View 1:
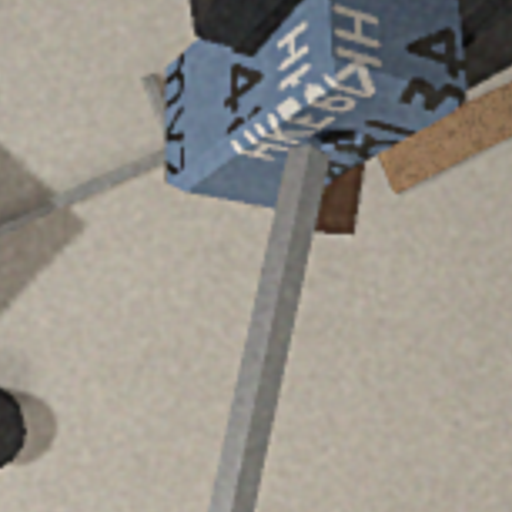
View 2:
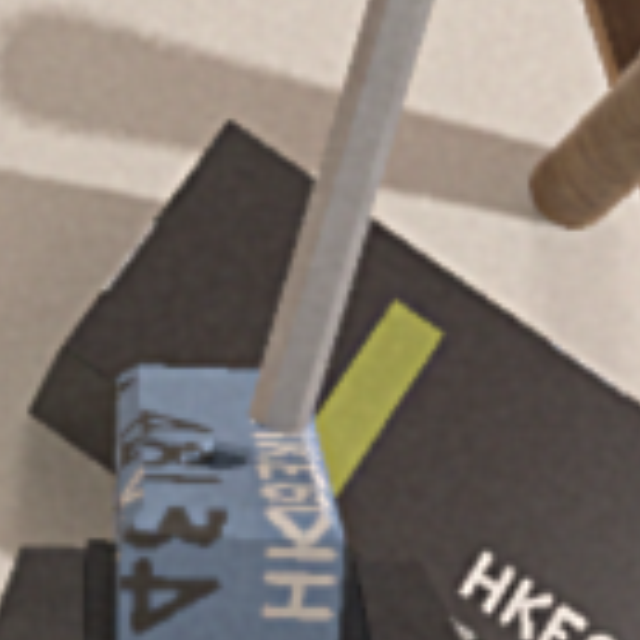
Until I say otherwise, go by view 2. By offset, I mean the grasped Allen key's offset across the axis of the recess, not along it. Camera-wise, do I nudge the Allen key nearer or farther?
farther

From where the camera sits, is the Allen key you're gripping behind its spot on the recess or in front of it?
In front

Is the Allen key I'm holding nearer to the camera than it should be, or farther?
It's nearer than it should be.

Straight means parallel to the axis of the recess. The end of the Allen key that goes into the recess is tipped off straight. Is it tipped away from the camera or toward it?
toward

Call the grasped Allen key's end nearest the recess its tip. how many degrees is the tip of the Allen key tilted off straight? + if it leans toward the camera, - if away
+5°

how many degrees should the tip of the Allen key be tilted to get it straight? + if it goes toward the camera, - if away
-5°

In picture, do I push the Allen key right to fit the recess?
No

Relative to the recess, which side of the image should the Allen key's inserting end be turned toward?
Right
